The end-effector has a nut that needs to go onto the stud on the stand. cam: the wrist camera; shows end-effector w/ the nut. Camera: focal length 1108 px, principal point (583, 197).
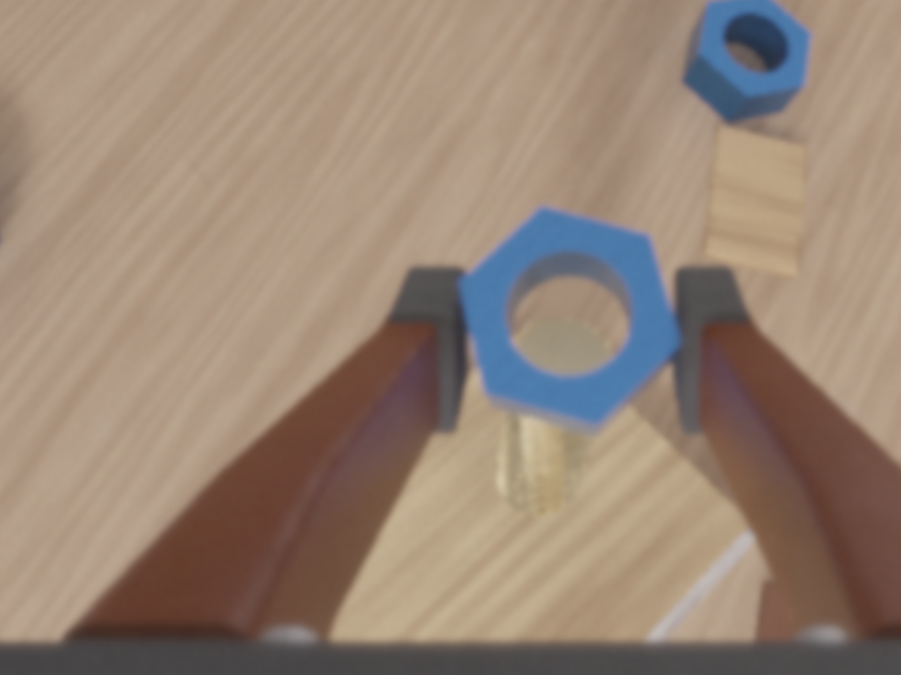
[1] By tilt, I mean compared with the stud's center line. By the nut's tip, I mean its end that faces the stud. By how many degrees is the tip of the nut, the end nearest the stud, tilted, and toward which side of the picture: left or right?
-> 3.2° to the right

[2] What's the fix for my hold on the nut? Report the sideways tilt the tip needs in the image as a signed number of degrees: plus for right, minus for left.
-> -3.2°

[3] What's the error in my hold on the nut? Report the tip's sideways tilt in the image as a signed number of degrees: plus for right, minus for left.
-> 3.2°

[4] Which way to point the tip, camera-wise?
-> Toward the camera.

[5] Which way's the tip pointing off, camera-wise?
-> Away from the camera.

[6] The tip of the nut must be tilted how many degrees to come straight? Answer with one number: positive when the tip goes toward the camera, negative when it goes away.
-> +14.2°
